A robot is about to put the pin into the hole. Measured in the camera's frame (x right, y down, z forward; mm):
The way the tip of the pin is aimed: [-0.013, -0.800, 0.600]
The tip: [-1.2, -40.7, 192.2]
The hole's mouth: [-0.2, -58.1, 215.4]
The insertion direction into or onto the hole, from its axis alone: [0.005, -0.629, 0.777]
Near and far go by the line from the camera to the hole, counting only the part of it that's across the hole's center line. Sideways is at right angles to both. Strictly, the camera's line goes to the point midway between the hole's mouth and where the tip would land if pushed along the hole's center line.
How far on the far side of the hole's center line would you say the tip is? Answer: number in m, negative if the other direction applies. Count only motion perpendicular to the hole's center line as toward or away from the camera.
-0.0010
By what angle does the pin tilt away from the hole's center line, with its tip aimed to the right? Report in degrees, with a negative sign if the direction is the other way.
-1.3
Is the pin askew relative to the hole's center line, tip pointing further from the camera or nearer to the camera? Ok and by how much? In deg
14.1° nearer
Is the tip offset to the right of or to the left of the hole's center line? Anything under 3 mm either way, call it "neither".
neither
